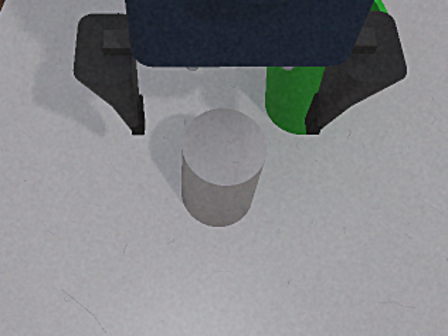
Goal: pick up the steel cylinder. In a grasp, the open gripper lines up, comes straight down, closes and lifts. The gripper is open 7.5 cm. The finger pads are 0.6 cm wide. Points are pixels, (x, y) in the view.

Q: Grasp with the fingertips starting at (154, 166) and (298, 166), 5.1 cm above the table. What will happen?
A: It's held firmly, and lifts cleanly.
